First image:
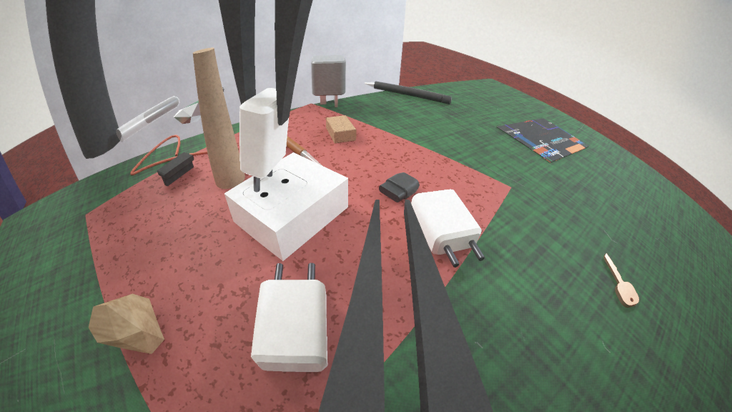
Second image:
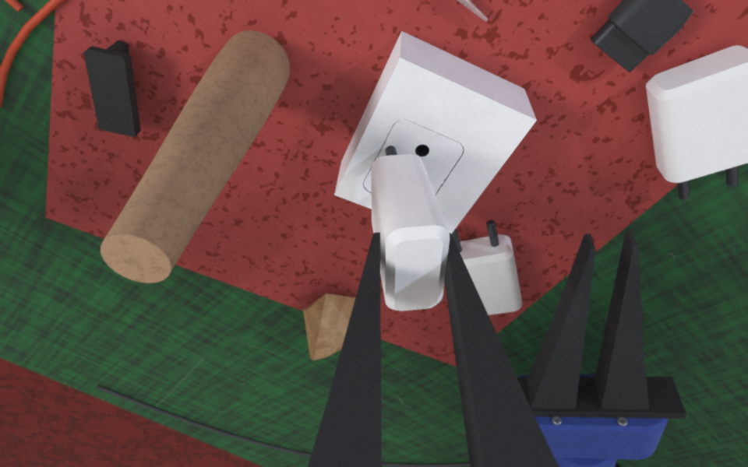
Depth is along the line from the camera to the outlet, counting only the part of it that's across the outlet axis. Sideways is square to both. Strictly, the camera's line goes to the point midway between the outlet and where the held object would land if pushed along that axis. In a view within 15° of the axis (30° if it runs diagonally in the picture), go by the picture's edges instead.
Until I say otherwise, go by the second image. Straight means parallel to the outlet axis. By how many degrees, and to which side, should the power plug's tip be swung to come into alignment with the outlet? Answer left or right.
10 degrees, right

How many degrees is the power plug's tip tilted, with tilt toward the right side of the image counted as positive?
-10°

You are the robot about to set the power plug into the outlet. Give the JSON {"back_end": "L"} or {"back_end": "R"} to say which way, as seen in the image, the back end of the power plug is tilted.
{"back_end": "R"}

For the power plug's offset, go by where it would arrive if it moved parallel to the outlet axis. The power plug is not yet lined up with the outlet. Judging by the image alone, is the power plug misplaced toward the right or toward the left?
Toward the left

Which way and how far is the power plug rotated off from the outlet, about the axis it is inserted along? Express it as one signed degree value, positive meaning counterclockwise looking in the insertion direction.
+24°

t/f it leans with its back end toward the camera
true
